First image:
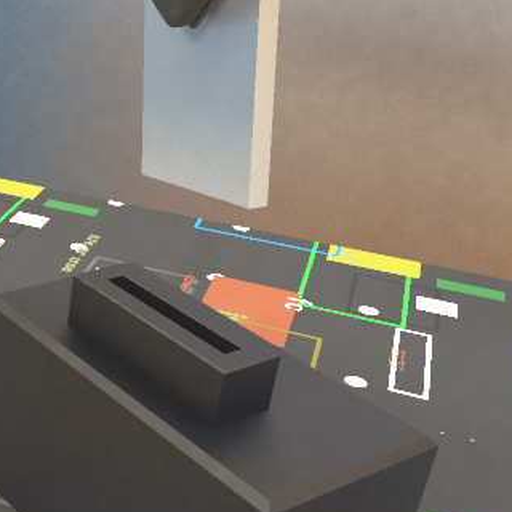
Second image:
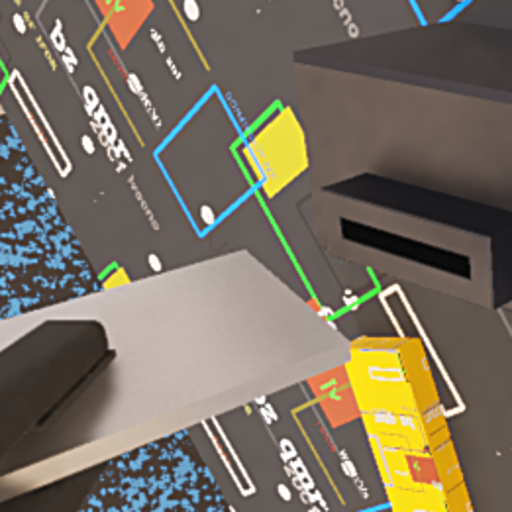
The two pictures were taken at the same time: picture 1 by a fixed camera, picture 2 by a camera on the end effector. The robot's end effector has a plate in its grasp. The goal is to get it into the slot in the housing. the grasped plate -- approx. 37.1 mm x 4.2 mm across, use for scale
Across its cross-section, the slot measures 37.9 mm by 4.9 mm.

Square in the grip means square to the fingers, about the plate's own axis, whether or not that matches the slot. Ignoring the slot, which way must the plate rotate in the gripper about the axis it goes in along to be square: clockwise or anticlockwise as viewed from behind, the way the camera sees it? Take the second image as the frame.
anticlockwise
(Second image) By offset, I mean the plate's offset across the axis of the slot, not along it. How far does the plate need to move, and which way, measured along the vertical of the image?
1.5 mm toward the top
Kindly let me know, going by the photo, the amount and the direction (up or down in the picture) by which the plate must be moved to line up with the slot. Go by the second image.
Up, 1.5 mm
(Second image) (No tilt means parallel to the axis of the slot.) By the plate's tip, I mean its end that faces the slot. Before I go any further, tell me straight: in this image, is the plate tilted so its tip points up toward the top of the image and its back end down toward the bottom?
No
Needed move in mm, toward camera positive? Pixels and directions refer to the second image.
-2.0 mm
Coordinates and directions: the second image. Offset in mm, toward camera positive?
2.0 mm
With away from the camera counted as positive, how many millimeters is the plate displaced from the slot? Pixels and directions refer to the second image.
-2.0 mm
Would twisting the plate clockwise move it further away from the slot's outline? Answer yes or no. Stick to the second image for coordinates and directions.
Yes
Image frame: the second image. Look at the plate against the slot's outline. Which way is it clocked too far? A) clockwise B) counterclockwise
A
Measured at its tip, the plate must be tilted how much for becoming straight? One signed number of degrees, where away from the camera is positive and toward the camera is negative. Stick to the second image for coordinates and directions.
+9°
